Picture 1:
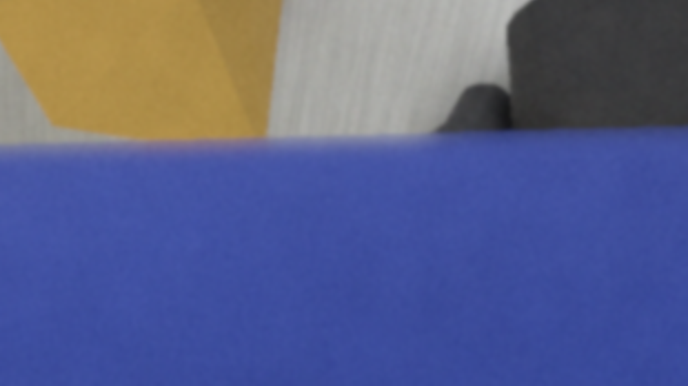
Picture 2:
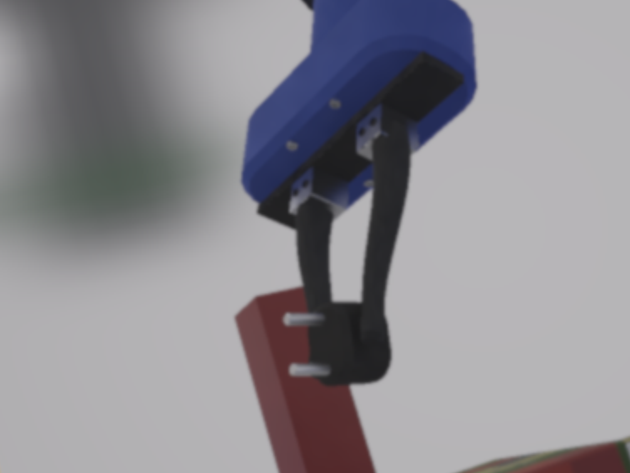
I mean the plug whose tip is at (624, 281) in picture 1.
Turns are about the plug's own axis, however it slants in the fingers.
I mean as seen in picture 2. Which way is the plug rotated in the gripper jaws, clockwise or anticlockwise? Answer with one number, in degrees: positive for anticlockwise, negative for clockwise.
-13
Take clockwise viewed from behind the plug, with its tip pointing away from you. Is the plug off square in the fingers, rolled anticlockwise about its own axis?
yes
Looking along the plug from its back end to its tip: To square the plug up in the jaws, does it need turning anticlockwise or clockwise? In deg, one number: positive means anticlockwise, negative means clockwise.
-13
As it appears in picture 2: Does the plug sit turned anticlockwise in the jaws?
no
